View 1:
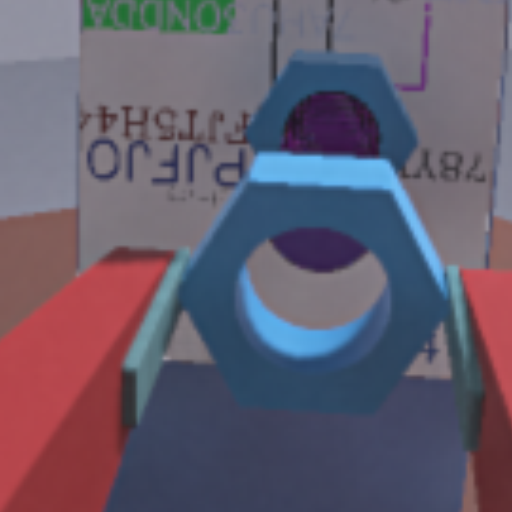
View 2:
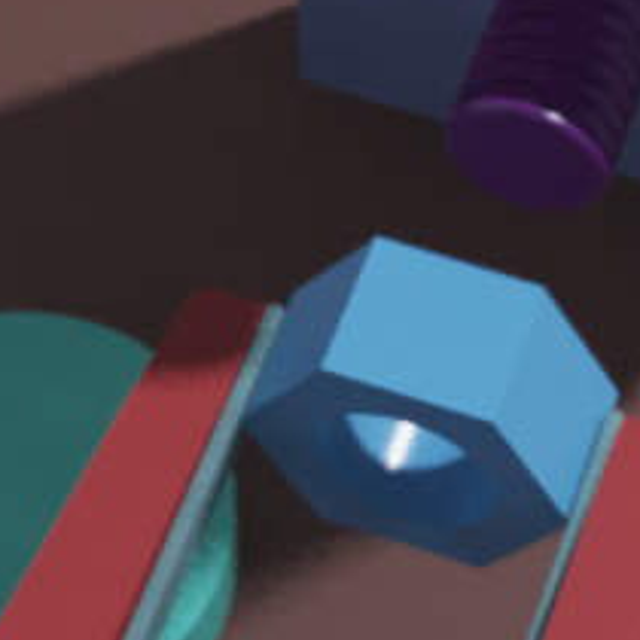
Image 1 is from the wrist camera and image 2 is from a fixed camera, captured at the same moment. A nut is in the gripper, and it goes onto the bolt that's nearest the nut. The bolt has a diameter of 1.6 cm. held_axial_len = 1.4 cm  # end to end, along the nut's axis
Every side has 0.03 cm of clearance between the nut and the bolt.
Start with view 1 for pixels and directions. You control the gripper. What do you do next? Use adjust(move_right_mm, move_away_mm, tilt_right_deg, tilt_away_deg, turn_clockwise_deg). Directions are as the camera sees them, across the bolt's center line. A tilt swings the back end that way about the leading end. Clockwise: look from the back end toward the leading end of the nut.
adjust(-0.1, 0.0, 0, 0, 0)
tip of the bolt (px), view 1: (322, 218)
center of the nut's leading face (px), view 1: (317, 263)
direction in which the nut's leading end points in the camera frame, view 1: [0.09, -0.27, 0.96]
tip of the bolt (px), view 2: (523, 161)
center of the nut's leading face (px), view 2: (455, 339)
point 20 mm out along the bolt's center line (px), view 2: (452, 343)
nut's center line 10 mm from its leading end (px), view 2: (417, 436)
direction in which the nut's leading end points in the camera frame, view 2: [0.32, -0.74, 0.60]
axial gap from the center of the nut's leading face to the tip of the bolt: 1.96 cm
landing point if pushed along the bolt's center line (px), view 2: (525, 161)
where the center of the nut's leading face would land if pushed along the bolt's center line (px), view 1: (322, 218)
